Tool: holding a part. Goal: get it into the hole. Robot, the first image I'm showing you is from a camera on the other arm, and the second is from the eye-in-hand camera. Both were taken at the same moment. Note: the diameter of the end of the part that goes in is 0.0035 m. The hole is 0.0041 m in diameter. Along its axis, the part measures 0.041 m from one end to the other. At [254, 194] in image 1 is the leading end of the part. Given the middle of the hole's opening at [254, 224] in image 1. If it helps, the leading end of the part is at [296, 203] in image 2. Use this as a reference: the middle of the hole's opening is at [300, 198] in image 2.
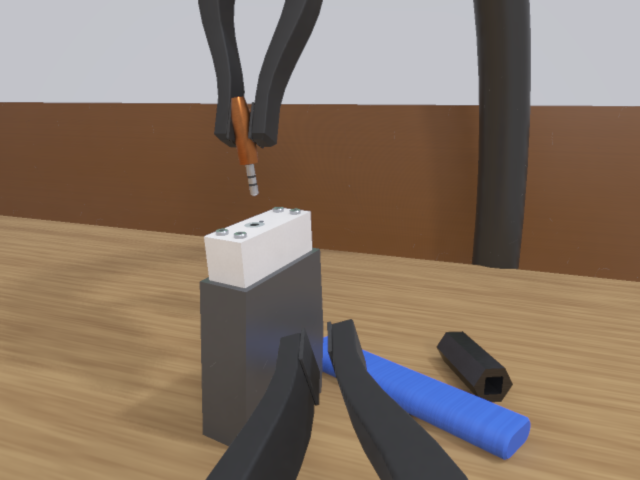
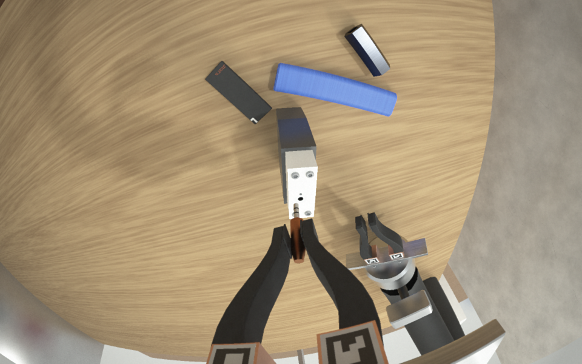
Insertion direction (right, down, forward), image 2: [-0.12, -0.66, 0.74]
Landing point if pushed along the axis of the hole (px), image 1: [256, 219]
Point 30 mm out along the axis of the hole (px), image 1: [248, 154]

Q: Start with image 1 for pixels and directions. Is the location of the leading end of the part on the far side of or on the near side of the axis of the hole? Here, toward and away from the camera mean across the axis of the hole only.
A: Far side
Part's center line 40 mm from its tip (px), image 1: [238, 100]
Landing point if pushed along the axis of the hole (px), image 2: [294, 192]

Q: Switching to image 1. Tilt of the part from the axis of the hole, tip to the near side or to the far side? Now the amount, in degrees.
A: Near side, 1°

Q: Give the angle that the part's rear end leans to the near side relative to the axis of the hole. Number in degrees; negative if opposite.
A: -1
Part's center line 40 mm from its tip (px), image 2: [298, 259]
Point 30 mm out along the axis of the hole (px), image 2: [307, 233]

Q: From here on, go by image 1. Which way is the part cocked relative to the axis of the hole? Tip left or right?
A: Right

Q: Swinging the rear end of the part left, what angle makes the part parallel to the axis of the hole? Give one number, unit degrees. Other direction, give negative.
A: -5
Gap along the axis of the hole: 11.1 mm

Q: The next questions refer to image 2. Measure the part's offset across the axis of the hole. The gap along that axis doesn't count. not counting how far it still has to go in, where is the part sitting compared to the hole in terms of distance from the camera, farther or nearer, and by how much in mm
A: nearer, 7.9 mm

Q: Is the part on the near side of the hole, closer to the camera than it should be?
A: Yes
